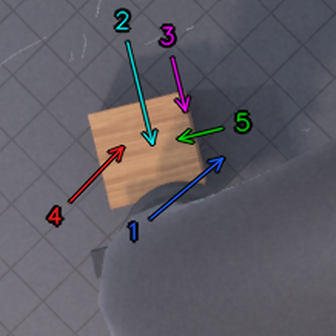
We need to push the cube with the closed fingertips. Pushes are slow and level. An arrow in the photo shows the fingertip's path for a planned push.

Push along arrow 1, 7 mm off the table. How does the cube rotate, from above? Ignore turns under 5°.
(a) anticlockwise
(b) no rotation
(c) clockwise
a
